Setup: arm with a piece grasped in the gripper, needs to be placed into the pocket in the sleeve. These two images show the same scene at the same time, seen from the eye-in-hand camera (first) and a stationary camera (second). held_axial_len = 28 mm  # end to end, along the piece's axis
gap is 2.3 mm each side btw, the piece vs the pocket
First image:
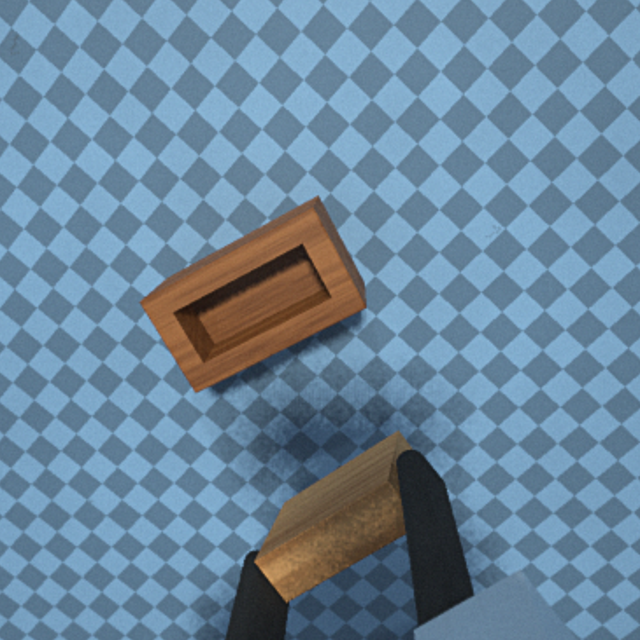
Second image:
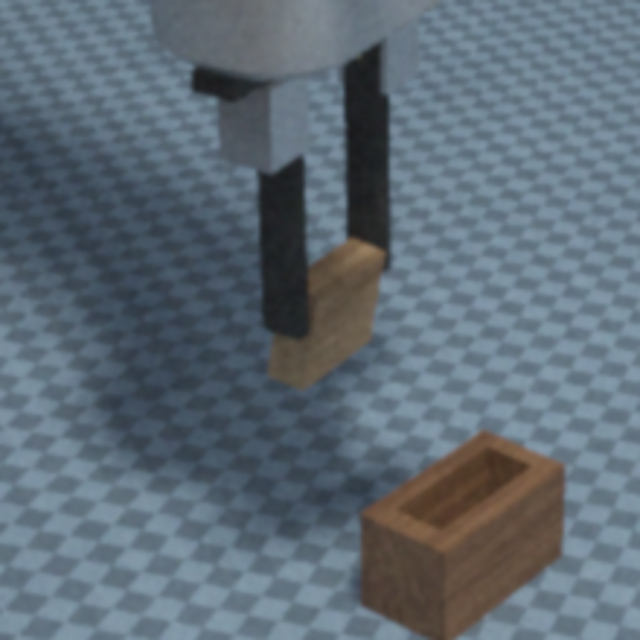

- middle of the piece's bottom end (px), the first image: [353, 485]
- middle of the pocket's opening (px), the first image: [251, 305]
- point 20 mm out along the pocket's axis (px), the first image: [239, 327]
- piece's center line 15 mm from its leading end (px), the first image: [344, 514]
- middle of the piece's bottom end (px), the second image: [319, 358]
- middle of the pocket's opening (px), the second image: [465, 487]
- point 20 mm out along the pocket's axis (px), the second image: [465, 422]
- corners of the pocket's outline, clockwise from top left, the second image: [395, 509], [487, 446], [532, 466], [442, 531]
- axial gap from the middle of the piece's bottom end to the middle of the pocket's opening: 25 mm
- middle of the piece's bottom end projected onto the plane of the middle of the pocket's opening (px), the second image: [322, 439]
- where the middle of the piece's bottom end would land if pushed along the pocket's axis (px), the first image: [353, 439]
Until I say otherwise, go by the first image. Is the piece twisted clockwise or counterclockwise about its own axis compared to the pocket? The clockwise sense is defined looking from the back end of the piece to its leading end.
counterclockwise
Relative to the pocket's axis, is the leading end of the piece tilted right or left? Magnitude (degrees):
right, 8°
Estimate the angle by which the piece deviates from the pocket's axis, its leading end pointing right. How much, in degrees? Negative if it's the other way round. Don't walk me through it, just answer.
8
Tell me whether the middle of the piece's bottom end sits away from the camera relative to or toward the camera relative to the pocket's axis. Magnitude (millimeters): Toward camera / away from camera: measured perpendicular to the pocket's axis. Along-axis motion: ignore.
away, 31 mm
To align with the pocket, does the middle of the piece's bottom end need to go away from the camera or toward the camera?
toward
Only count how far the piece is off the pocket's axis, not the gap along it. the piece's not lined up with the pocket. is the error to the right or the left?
to the right
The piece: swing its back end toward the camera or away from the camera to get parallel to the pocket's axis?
away
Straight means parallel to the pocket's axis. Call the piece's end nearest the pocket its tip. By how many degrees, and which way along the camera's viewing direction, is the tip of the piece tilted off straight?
2° away from the camera
